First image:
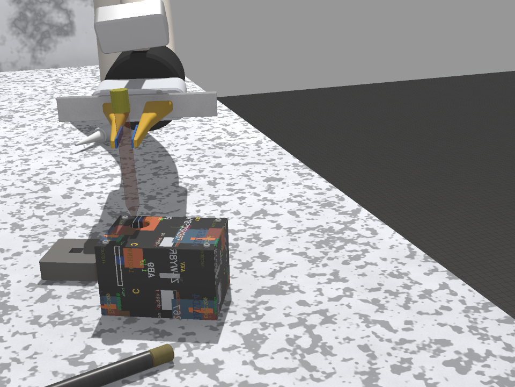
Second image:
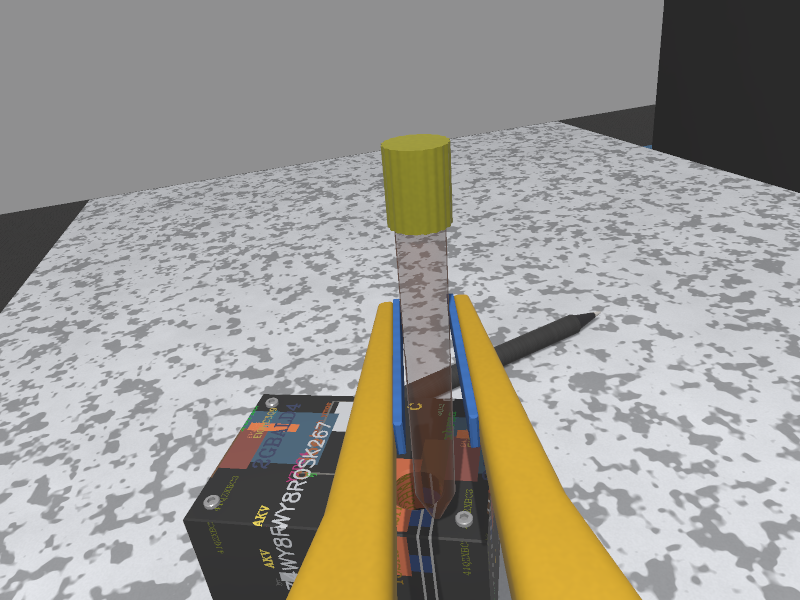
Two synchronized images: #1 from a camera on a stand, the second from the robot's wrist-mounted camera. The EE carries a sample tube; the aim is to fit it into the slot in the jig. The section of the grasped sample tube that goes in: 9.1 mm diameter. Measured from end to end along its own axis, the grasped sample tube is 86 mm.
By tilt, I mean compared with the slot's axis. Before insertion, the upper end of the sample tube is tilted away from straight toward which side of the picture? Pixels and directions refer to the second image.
Right
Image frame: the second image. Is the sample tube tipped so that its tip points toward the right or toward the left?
Its tip points toward the left.
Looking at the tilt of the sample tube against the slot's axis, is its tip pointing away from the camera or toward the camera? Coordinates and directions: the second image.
away
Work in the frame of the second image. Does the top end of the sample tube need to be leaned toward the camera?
No
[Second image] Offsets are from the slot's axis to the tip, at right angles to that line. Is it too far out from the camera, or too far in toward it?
Too far in toward the camera, 10.7 mm.
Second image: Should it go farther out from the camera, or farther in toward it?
Farther out from the camera, 10.7 mm.
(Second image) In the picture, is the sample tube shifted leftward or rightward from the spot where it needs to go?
It's shifted rightward.
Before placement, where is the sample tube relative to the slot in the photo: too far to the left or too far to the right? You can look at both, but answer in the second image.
It's too far to the right.
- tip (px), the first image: (134, 216)
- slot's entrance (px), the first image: (139, 224)
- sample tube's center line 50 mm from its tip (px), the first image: (125, 144)
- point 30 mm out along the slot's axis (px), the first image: (136, 181)
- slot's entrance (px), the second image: (416, 488)
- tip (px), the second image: (436, 515)
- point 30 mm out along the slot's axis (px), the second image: (404, 389)
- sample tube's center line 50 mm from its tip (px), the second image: (426, 331)
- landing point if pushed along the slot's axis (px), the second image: (437, 519)
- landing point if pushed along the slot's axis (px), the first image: (134, 218)
